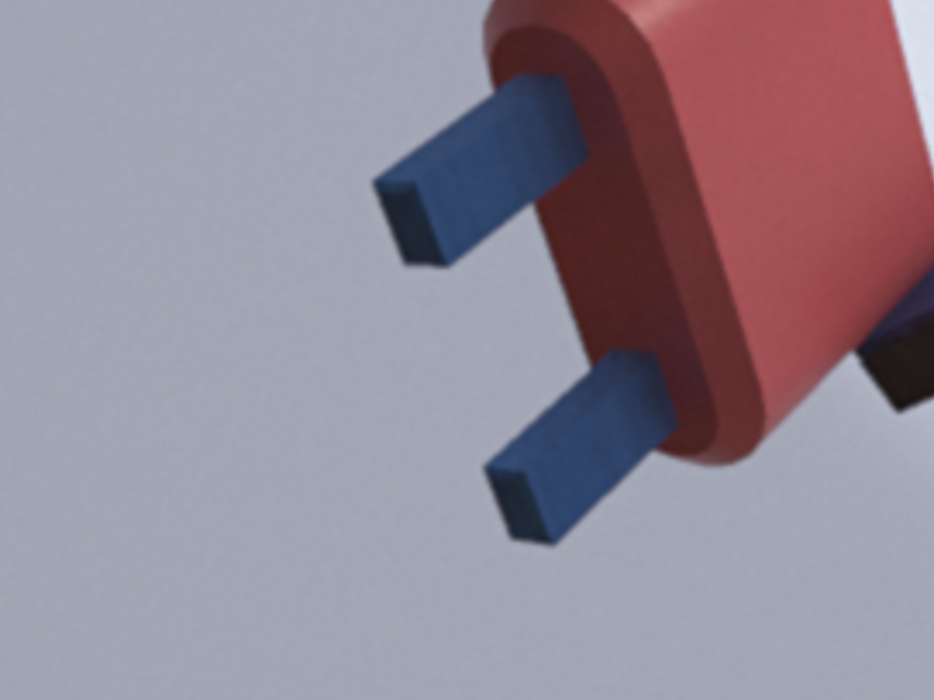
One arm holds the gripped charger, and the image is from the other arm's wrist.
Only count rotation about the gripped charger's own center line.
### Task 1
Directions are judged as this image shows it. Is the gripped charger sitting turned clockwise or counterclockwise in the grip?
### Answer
Clockwise
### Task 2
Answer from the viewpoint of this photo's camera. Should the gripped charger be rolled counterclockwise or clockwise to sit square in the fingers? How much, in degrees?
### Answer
Counterclockwise, 26 degrees
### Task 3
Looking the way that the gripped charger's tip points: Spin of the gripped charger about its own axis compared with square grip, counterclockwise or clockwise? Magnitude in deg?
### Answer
Counterclockwise, 26 degrees
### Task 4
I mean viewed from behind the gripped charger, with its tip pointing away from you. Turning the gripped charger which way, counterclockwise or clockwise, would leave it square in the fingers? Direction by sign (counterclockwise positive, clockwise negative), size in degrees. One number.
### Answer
-26
